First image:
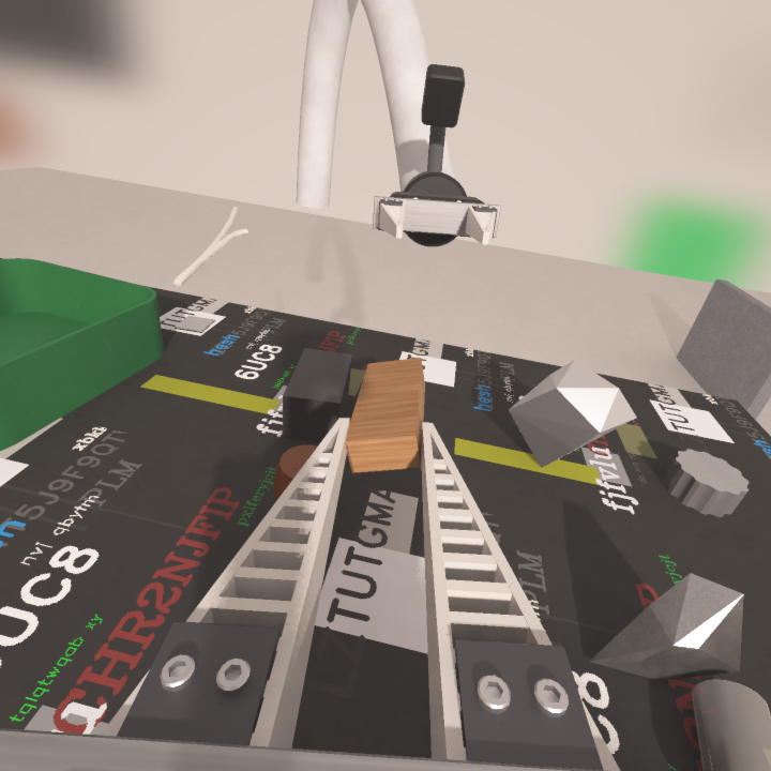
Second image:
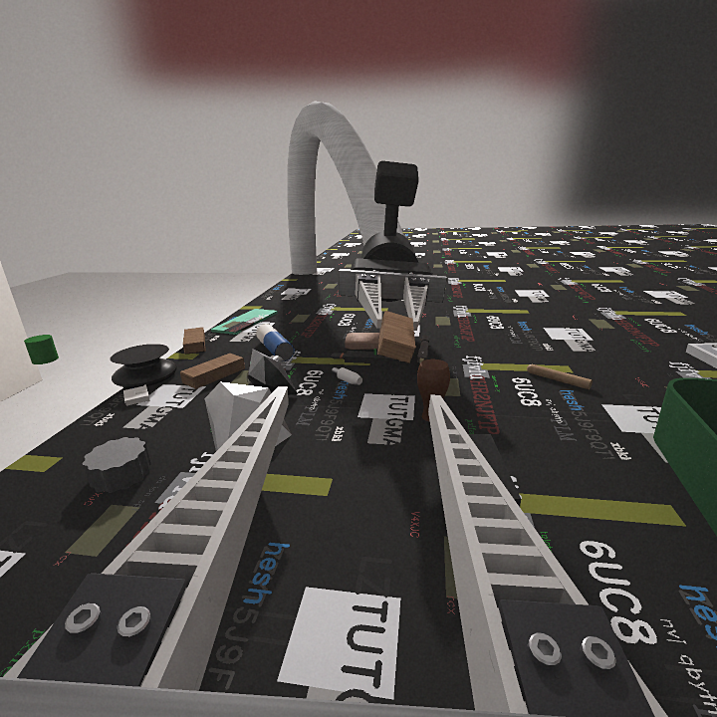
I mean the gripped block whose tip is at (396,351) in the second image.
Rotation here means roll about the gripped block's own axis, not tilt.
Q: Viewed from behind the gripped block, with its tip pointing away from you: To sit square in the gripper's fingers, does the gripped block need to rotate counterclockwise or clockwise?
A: Clockwise

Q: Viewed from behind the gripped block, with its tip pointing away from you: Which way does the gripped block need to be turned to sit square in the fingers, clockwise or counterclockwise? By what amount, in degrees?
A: Clockwise, 12°
